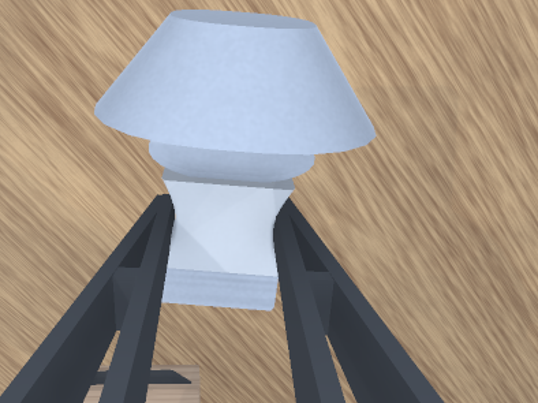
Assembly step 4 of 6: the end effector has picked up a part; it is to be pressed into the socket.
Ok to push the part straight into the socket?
Not yet. Tilt the part's rear end 3.7 degrees to the left, pivoting on its tip. Roll it 3.3 degrees anticlockwise, as seen from its rear end. Shift the part 14 mm to the left and 4 mm nearer to the camera. Then guide it straight in.
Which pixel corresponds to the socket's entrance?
(134, 377)
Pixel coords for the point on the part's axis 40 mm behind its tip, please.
(238, 63)
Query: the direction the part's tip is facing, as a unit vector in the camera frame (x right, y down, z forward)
[-0.07, 0.91, 0.40]
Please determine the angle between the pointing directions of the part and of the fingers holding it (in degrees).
90.2 degrees
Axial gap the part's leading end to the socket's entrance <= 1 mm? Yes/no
No
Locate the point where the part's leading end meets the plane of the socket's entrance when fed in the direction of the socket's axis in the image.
(215, 360)
